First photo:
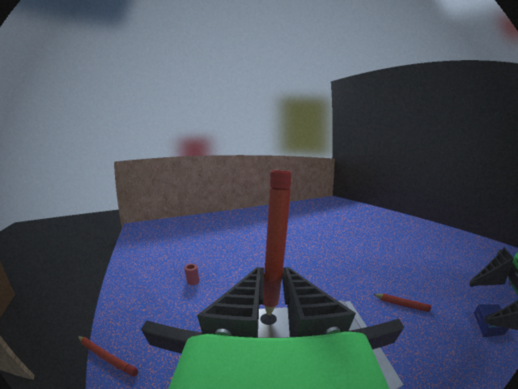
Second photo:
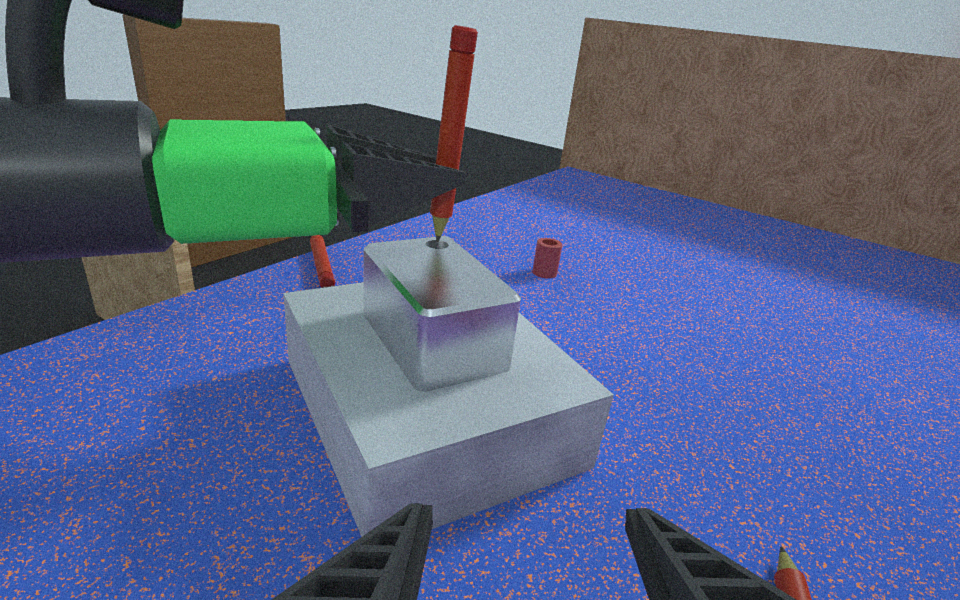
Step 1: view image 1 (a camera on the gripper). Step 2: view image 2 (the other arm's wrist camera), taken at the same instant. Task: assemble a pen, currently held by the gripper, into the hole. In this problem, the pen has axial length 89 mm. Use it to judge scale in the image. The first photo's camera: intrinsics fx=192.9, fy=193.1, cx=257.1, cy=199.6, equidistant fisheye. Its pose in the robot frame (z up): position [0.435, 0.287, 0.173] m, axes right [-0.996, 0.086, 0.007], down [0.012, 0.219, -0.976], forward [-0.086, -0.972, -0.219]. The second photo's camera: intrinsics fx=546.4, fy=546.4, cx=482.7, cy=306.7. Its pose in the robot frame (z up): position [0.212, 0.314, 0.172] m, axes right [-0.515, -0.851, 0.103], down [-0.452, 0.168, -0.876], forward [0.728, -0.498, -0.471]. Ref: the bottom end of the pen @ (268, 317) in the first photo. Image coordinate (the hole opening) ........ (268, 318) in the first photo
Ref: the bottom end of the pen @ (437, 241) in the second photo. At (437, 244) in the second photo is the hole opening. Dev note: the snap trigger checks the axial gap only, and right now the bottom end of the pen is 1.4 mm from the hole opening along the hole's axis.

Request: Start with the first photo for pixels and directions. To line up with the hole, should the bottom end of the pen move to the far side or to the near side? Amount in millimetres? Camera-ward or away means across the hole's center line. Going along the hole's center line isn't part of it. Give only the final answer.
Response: 0 mm
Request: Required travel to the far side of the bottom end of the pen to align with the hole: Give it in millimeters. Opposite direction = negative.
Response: 0
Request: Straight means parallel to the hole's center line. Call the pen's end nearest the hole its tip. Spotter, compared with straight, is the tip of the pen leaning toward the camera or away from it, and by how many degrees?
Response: Toward the camera, 3°
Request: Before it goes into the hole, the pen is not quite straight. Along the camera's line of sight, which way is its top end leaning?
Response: Away from the camera
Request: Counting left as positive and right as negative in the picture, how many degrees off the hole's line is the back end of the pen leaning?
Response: -2°
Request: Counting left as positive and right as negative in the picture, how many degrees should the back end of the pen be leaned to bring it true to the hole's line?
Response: 2°
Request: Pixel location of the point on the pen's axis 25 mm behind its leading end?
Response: (271, 286)
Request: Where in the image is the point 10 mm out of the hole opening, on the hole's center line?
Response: (269, 308)
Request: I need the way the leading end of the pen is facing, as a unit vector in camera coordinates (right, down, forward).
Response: [-0.05, 0.98, 0.18]
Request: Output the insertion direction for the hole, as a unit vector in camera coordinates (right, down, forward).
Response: [-0.01, 0.98, 0.22]
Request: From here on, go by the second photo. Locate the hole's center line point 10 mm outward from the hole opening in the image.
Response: (438, 223)
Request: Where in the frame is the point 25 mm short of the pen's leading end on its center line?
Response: (444, 189)
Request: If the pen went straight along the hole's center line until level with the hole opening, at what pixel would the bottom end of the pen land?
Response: (437, 244)
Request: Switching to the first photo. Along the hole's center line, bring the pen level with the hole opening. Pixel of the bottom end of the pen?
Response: (268, 318)
